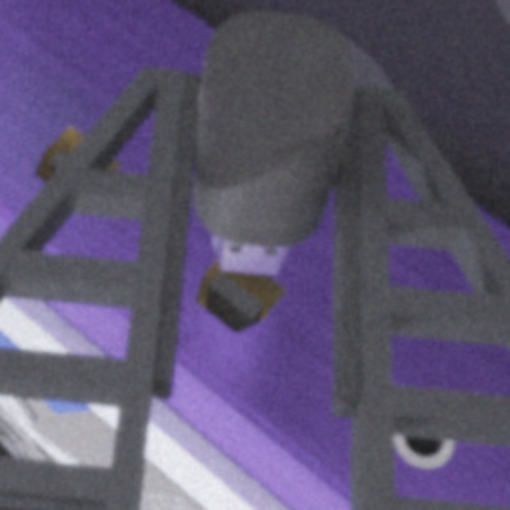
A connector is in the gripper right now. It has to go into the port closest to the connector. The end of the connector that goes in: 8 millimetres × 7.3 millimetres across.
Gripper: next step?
Twist the connector 34.3° clockwise, as seen from its tail end. Move the connector 0.9 mm toward the viewer. Then slide it straight in.
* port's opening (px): (236, 292)
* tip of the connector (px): (250, 240)
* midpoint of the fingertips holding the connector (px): (269, 90)
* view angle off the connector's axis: 24.8°
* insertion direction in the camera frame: [-0.04, 0.58, 0.82]
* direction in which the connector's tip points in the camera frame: [-0.03, 0.57, 0.82]
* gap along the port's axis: 11.8 mm
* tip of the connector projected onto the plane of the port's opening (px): (242, 285)
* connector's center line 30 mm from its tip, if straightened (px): (280, 84)
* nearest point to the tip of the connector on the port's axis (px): (245, 247)
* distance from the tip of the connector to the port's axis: 1.0 mm
